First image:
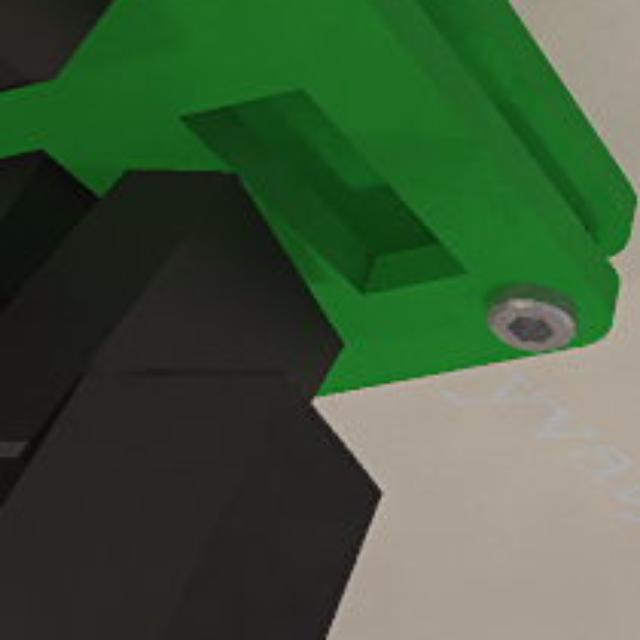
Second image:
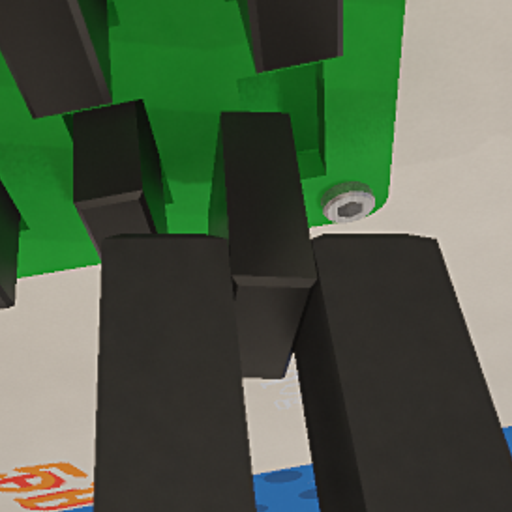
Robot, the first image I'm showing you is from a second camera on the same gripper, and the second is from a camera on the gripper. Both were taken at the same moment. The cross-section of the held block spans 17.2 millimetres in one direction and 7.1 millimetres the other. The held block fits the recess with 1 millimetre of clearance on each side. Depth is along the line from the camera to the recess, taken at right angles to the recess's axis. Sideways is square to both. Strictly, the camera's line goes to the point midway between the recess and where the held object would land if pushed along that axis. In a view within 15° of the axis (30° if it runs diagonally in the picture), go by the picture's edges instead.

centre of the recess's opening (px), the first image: x=335, y=201
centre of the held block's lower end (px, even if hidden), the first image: x=248, y=257
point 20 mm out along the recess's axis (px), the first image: x=227, y=443
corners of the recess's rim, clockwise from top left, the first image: x=176, y=117, x=302, y=88, x=469, y=273, x=361, y=295
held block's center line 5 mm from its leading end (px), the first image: x=210, y=311
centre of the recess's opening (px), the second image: x=284, y=131
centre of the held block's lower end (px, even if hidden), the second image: x=244, y=165
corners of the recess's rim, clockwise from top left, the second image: x=236, y=79, x=323, y=61, x=326, y=175, x=253, y=188
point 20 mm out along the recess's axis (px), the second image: x=326, y=279
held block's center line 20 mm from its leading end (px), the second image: x=259, y=319
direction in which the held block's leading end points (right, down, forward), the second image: [0.05, -0.71, 0.70]
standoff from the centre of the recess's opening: 3.9 mm
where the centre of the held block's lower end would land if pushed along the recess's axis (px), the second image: x=239, y=140
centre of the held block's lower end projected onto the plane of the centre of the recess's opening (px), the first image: x=268, y=216
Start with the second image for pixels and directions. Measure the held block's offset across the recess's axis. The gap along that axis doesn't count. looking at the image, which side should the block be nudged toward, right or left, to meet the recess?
right
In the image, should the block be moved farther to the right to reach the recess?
Yes
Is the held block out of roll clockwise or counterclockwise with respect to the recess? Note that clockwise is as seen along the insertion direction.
clockwise
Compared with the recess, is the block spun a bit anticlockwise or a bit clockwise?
clockwise
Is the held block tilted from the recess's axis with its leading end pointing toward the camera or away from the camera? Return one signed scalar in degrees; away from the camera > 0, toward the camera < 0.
5
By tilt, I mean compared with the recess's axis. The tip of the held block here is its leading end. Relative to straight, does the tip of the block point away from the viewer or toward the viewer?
away
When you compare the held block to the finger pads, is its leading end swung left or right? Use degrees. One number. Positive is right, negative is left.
3
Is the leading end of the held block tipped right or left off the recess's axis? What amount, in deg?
right, 5°
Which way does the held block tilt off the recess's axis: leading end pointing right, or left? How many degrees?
right, 5°
